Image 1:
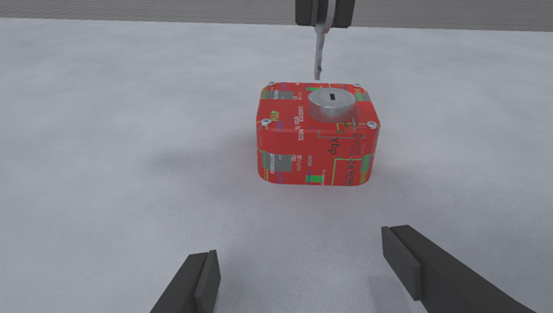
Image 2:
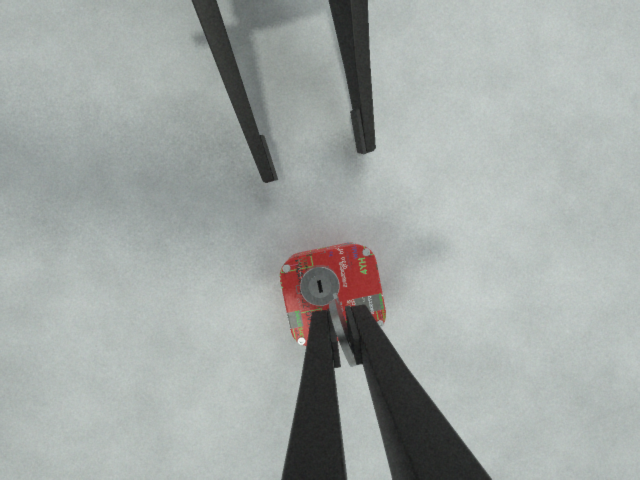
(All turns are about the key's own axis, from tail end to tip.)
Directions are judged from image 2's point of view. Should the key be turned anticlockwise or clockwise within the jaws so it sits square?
clockwise
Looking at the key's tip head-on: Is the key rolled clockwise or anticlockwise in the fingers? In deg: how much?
13.9 degrees clockwise
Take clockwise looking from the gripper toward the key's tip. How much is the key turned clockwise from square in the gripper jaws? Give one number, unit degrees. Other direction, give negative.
-13.9
